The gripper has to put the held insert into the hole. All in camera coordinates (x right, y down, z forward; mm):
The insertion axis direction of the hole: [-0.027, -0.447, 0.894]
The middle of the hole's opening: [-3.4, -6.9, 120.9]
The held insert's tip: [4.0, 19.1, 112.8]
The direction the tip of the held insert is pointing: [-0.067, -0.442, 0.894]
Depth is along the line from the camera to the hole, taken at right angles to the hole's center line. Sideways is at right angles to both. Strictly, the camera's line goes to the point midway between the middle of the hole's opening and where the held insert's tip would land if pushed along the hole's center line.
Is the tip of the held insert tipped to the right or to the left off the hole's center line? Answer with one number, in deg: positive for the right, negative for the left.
-2
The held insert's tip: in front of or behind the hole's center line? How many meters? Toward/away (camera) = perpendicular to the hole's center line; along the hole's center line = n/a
Behind, 0.0200 m
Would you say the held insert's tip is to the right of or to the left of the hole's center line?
Right
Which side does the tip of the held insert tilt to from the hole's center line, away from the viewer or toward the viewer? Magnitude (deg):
0°
